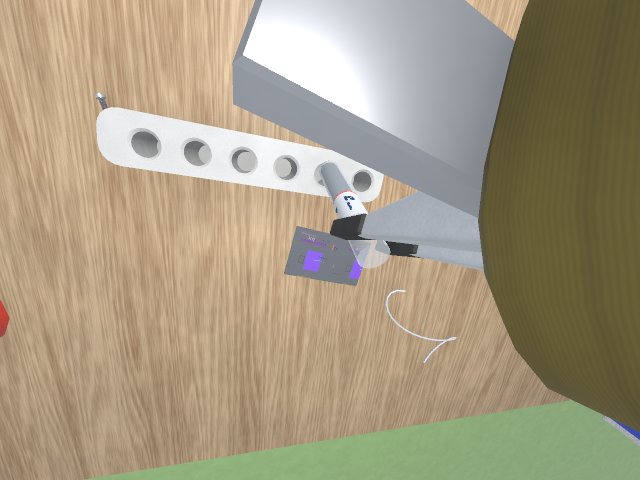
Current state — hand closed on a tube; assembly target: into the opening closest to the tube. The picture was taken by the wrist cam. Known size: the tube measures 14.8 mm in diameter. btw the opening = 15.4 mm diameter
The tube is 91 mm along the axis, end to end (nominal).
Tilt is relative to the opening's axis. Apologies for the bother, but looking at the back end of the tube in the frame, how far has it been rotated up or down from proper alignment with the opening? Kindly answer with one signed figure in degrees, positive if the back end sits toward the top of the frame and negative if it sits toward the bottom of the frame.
-21°

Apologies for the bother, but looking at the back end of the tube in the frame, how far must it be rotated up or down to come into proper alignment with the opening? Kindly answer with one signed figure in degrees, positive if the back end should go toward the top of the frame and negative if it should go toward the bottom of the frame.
+21°

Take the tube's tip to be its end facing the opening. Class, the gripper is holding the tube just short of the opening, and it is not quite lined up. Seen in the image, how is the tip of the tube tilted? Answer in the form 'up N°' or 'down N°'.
up 21°

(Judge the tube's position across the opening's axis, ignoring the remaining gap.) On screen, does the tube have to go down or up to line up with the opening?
Down

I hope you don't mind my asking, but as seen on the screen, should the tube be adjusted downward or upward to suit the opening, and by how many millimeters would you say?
Downward, 4.3 mm

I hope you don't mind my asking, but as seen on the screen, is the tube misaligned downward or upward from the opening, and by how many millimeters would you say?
Upward, 4.3 mm
